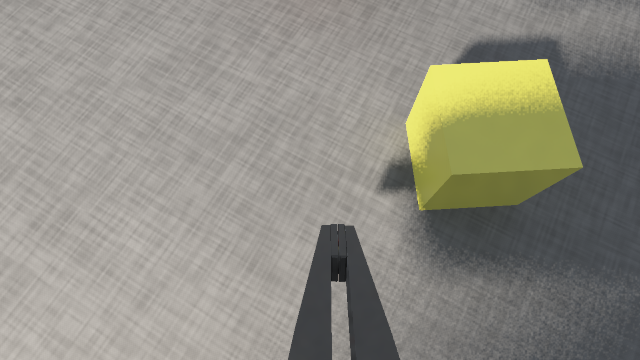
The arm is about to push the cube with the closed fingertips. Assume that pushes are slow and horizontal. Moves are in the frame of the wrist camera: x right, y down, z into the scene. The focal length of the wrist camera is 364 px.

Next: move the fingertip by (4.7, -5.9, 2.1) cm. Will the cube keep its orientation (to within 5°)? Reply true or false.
false
